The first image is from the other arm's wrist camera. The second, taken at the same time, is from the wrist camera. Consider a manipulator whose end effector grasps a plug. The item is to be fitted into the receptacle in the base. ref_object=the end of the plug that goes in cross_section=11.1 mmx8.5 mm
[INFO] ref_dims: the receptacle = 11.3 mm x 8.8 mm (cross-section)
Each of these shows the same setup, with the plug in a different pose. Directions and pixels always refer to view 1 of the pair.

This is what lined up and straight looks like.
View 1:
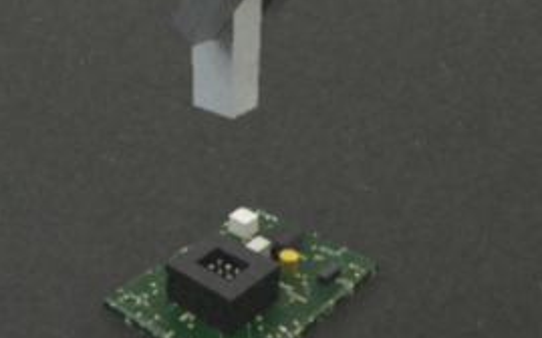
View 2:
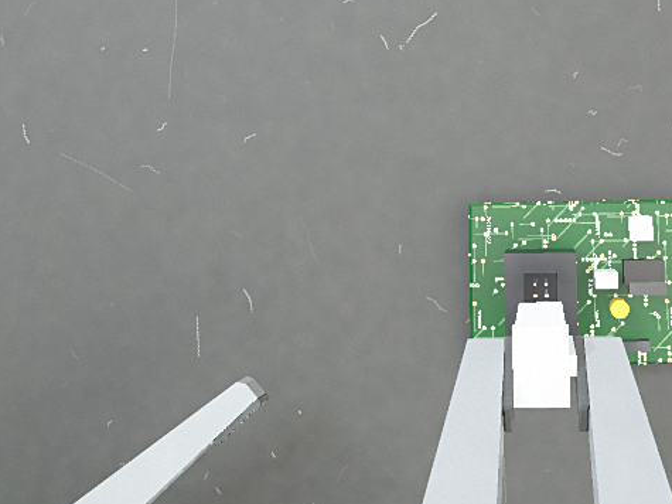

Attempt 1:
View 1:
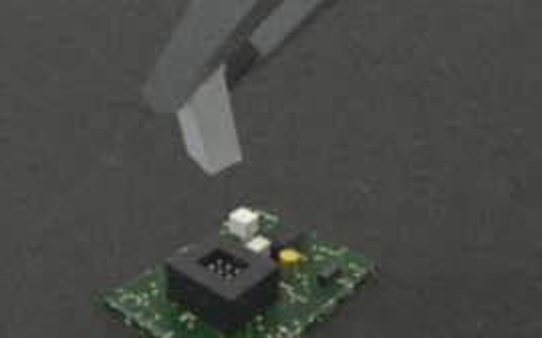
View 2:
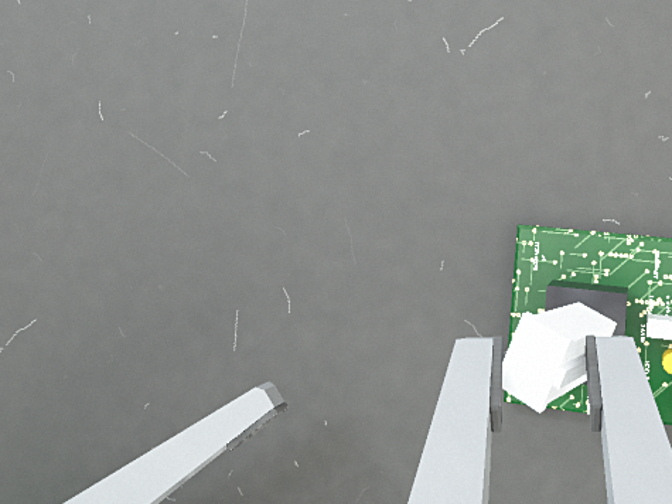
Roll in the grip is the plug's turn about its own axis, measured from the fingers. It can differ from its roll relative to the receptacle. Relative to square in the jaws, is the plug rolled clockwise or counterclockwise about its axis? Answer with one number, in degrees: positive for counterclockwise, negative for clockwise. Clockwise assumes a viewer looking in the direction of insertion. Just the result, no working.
-26
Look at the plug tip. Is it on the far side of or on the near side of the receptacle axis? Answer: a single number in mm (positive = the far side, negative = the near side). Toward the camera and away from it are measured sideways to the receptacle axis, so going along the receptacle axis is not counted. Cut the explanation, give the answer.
5.5
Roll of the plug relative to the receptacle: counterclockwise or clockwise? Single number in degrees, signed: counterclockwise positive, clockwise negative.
-19
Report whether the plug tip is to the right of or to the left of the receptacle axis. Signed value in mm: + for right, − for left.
-2.3
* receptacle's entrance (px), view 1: [223, 263]

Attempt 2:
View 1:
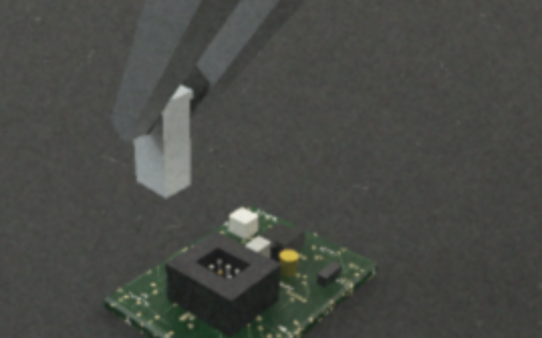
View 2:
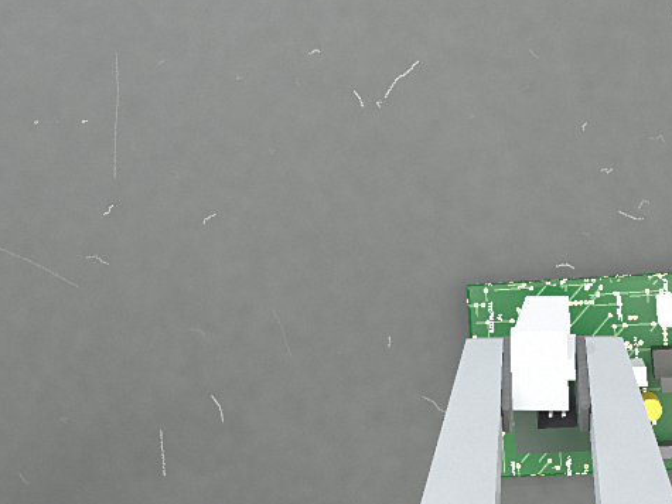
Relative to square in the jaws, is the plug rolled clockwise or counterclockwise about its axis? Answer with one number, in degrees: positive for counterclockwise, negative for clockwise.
0
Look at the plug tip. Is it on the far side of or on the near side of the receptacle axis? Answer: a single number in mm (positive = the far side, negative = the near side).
13.9
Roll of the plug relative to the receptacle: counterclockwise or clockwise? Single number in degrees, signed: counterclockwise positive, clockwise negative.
-3
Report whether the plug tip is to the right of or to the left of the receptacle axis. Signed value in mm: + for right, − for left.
-14.8
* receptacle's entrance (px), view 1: [223, 263]

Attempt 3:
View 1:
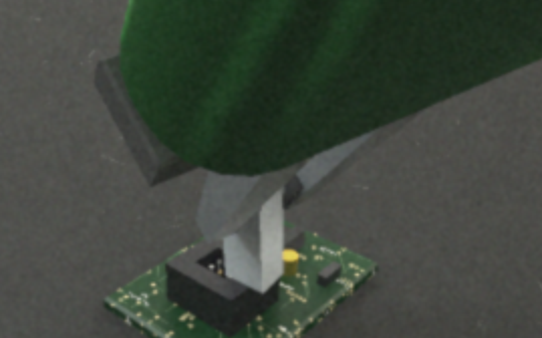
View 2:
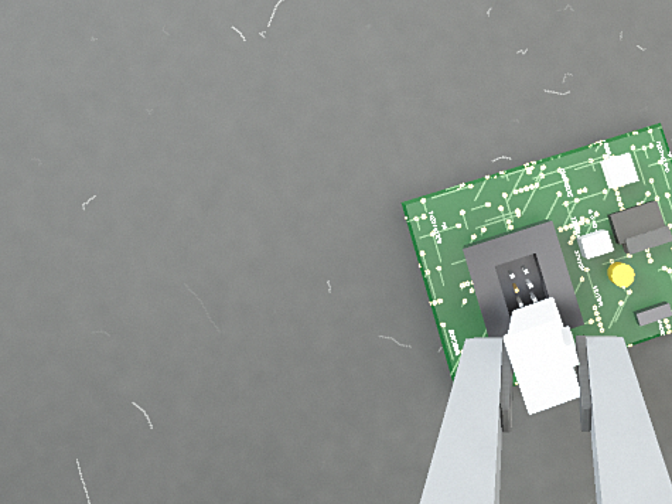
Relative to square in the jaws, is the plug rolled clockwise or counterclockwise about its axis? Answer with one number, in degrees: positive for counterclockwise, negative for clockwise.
18
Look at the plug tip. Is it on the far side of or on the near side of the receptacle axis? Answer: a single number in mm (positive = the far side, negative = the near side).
-5.0
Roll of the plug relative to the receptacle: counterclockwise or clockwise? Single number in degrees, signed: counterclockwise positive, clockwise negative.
2
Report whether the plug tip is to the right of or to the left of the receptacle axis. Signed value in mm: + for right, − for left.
7.8
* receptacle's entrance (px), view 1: [223, 263]

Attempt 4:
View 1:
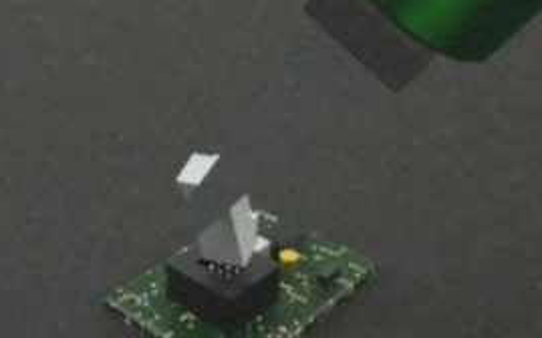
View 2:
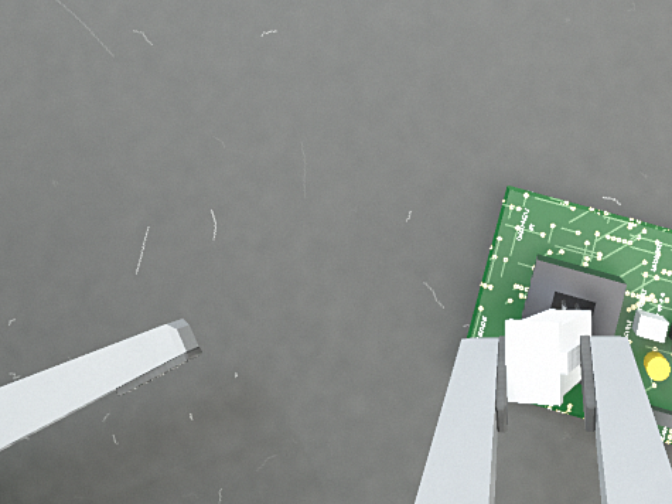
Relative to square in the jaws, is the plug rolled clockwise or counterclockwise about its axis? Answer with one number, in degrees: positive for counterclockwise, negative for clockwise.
-1
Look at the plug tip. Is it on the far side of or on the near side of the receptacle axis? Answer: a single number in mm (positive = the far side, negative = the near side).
-0.6
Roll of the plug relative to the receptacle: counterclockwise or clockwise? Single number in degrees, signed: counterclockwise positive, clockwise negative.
16
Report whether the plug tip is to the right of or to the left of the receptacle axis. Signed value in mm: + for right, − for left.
1.9
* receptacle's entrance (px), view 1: [223, 263]
